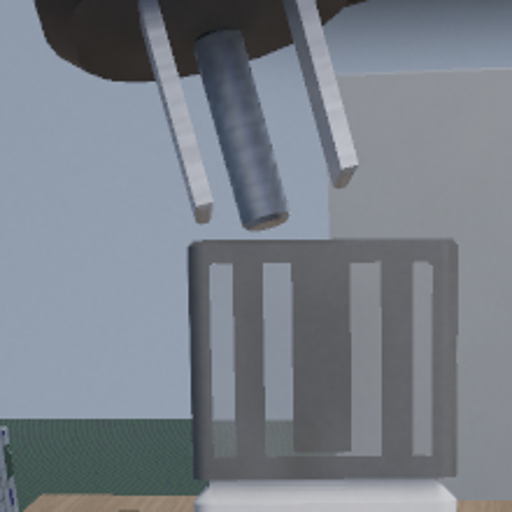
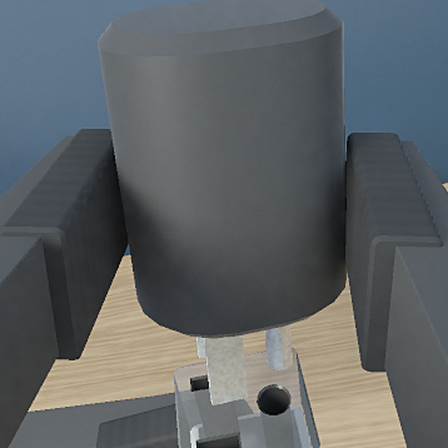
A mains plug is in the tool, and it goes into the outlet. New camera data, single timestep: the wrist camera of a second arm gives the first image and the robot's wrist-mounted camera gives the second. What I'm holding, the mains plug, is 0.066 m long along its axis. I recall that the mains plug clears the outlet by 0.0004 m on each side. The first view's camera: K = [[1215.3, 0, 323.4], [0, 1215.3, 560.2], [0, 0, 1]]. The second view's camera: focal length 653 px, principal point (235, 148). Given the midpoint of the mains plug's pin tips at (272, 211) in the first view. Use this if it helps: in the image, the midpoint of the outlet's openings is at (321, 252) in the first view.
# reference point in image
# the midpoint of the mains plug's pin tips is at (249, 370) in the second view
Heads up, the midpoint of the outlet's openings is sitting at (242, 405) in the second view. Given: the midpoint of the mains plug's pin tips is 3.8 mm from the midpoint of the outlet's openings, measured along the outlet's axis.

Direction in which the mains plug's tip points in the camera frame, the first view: [0.27, 0.96, 0.09]
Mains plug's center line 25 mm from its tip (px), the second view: (238, 252)
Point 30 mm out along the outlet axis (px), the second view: (221, 297)
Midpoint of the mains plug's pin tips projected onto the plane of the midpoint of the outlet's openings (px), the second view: (251, 382)
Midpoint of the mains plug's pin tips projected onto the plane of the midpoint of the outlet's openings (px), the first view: (272, 255)
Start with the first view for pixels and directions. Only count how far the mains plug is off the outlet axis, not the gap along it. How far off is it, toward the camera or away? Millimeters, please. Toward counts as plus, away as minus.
-2 mm
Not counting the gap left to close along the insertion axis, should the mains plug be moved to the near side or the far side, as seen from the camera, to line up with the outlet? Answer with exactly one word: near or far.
near
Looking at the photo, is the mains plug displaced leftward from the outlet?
Yes
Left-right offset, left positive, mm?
4 mm
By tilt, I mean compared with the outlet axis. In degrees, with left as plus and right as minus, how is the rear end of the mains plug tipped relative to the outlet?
+15°
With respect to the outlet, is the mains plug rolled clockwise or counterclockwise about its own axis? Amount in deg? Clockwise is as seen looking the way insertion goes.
6° counterclockwise
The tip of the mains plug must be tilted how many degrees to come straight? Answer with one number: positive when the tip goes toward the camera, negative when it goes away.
-4°
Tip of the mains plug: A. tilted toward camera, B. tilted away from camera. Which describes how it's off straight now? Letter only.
A
